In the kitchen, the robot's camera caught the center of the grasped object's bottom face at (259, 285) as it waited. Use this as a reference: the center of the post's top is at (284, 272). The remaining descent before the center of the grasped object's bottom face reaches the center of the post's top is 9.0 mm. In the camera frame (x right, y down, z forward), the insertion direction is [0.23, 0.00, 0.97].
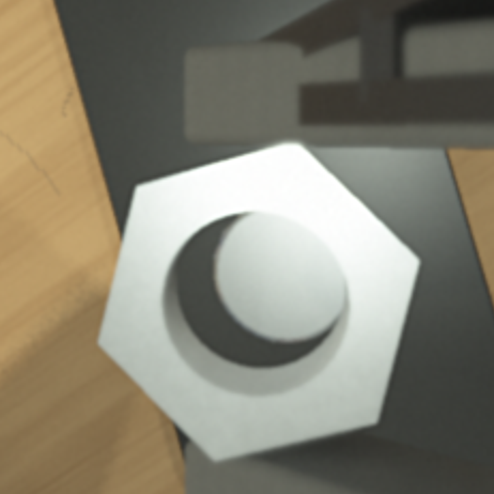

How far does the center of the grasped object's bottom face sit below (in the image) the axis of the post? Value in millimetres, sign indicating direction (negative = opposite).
0.1
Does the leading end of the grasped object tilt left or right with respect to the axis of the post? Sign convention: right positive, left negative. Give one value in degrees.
-3
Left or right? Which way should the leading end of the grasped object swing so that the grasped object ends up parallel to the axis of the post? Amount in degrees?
Right, 3 degrees
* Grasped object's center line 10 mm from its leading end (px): (254, 302)
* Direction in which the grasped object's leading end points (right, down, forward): [0.18, 0.00, 0.98]
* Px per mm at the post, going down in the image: 12.3
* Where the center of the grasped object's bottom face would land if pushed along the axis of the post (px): (268, 272)
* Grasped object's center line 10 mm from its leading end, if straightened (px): (247, 302)
